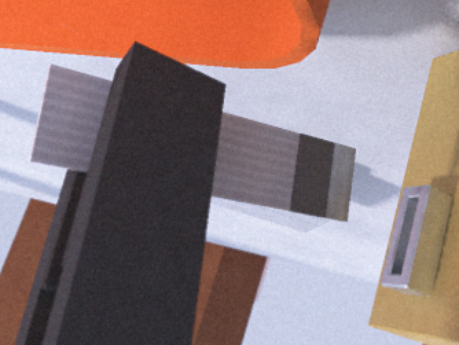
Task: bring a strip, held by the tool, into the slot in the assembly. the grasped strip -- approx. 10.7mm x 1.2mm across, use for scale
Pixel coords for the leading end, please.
[349, 184]
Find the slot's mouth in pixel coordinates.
[403, 234]
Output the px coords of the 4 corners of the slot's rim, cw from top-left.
[407, 197], [418, 196], [400, 274], [389, 273]
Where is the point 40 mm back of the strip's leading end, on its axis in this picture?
[72, 119]
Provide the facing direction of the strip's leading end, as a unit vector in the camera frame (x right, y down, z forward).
[0.78, 0.21, 0.59]
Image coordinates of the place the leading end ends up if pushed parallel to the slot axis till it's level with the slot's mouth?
[408, 210]
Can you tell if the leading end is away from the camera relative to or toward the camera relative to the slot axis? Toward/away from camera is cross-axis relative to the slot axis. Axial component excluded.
away
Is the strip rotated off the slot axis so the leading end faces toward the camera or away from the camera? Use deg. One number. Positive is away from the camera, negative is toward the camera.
8
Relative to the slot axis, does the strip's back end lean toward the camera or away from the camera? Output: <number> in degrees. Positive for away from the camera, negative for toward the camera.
-8
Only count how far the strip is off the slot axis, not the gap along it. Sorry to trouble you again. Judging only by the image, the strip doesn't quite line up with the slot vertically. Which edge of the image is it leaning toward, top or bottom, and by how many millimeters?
Top, 3.6 mm
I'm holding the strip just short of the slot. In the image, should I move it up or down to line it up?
down
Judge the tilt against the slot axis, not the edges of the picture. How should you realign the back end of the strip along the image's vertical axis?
Tilt it up
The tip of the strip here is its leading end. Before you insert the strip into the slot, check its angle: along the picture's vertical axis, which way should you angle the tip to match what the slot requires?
Down
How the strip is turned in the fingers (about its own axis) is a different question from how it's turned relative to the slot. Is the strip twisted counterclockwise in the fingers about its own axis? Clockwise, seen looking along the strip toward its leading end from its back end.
no
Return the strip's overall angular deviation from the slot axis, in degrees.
11°
